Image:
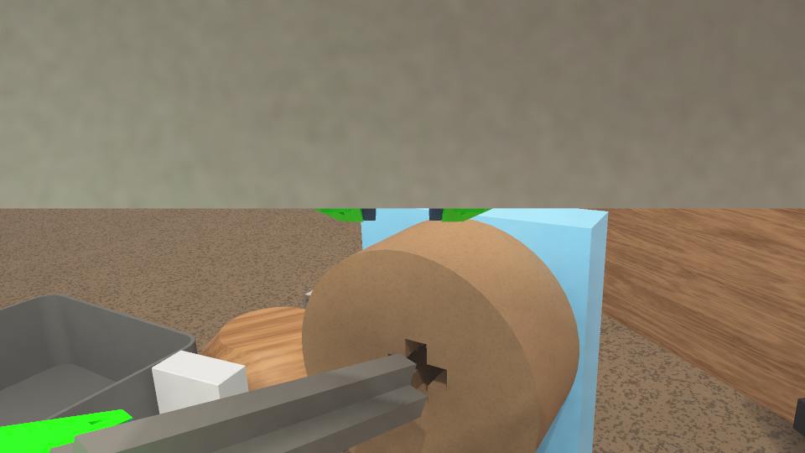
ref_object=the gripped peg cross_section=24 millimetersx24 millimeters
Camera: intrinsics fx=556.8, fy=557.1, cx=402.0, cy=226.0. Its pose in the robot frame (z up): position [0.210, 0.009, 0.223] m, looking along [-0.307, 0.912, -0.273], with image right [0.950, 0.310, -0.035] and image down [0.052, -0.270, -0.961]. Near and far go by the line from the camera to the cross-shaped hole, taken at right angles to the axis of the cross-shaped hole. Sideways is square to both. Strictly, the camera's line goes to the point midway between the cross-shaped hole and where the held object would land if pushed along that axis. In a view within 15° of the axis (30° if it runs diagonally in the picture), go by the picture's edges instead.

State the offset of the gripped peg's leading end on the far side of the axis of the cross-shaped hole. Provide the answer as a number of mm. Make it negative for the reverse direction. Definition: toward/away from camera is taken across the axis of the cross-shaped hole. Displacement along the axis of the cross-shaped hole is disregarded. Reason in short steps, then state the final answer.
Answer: Tip at x=397, y=389, cross-shaped hole at x=416, y=372
Gap along the axis ≈ 11.1 mm
Pushed straight in, it lands at x=413, y=374
Its miss has a component of 4.0 px to the far side
Scale that way ≈ 2.01 px/mm
Offset = 4.0 / 2.01 = 2.0 mm
=> 2.0

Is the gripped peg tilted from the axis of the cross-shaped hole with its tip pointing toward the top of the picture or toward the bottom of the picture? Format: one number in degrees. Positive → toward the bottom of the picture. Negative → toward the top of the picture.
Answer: 14

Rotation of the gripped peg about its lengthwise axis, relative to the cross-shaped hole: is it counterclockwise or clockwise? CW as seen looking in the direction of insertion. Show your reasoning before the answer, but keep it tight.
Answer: Across its tip, its midline runs from x=387, y=419 to x=407, y=358
Matched to the cross-shaped hole, that would run from x=393, y=422 to x=401, y=355
So it's rolled about 13° clockwise
=> Clockwise

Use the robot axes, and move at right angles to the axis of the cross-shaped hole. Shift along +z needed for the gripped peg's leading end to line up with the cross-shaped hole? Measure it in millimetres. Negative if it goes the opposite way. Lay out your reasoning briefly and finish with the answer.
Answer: Move toward the bottom of the picture ≈ 0.1 mm, along [0.73, -0.18, -0.66]
Move to the far side ≈ -2.0 mm, along [-0.64, 0.16, -0.75]
z: 0.1 × -0.66 + -2.0 × -0.75 = 1.4 mm
=> 1.4

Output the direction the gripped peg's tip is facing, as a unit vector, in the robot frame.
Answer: [0.30, 0.91, -0.28]

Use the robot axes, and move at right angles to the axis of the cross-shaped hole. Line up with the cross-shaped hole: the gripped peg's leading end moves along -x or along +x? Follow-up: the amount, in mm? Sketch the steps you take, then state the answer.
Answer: Move toward the bottom of the picture ≈ 0.1 mm, along [0.73, -0.18, -0.66]
Move to the far side ≈ -2.0 mm, along [-0.64, 0.16, -0.75]
x: 0.1 × 0.73 + -2.0 × -0.64 = 1.4 mm
=> 1.4 mm +x

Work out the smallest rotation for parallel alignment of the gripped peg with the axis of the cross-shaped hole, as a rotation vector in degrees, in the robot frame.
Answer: [16, -4, 4]

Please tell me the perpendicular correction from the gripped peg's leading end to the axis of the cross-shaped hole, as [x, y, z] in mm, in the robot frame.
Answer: [1.4, -0.3, 1.4]
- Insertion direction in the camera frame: [0.52, -0.25, 0.81]
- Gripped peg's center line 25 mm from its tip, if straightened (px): x=355, y=427
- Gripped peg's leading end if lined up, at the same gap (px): x=400, y=386
